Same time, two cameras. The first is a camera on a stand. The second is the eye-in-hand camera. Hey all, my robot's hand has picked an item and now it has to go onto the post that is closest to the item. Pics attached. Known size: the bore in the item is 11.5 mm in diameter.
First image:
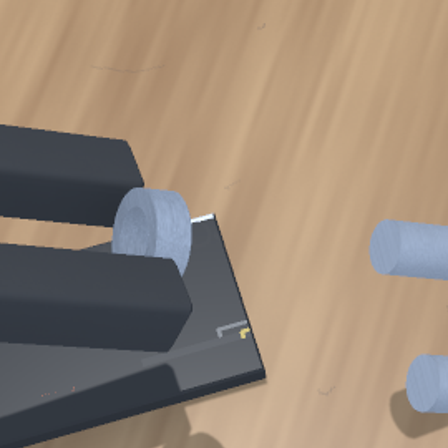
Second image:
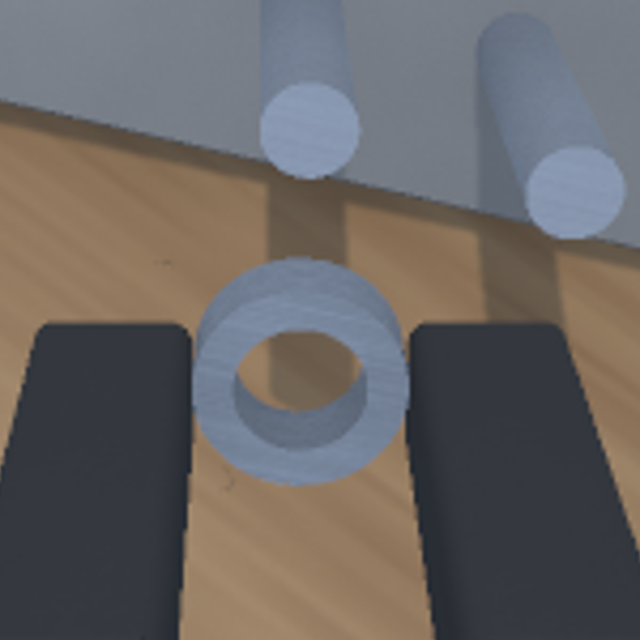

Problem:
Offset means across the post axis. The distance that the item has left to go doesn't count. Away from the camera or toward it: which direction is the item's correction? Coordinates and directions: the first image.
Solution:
Toward the camera.
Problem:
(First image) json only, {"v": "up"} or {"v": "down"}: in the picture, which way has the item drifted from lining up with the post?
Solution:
{"v": "down"}
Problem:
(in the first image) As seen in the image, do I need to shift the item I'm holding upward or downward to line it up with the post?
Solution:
upward
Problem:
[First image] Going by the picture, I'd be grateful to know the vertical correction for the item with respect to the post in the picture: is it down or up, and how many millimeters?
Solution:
Up, 3 mm
